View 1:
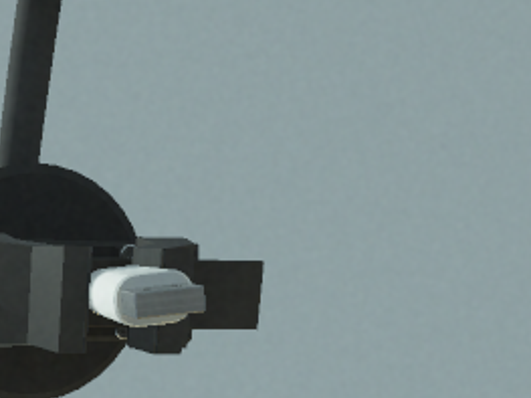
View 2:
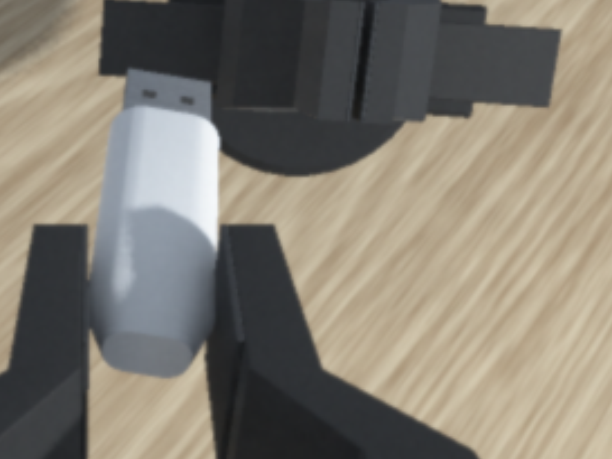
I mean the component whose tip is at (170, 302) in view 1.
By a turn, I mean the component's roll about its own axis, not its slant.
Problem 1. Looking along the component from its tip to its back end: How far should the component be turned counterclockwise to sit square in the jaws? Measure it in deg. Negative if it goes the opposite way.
-7.6
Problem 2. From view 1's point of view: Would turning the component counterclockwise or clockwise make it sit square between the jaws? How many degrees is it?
clockwise, 7.6 degrees
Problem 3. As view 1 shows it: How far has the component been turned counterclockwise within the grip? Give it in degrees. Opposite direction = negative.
+7.6
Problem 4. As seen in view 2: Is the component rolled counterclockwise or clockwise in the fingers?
clockwise
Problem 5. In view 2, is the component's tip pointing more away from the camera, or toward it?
away
